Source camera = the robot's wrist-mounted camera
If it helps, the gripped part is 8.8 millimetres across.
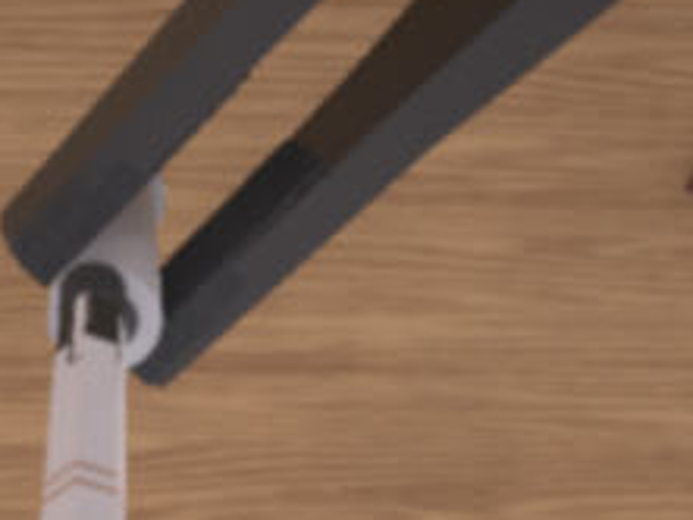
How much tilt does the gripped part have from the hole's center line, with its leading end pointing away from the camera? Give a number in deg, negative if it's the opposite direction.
0
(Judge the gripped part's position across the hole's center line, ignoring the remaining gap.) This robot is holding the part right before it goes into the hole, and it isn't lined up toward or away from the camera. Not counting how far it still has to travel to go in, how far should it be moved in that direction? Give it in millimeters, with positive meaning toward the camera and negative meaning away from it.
-5.9 mm
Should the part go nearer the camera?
No
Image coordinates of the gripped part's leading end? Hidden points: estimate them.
(93, 289)
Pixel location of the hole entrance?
(104, 321)
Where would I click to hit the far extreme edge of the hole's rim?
(103, 352)
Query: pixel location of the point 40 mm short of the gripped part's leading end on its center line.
(86, 457)
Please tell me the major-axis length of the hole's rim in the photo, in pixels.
69 px
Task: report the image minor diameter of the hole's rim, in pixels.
62 px
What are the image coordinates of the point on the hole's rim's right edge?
(139, 323)
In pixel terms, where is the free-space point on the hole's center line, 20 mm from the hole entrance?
(103, 396)
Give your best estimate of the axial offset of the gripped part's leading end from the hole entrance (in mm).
2.6 mm
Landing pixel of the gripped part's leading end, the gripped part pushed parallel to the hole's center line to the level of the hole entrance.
(94, 280)
